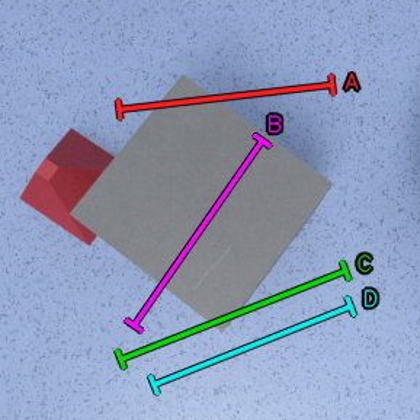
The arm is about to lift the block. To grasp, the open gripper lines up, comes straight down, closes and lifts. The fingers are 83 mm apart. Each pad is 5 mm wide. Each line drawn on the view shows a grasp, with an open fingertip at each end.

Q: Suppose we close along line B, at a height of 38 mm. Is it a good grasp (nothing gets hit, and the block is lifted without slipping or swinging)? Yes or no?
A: Yes
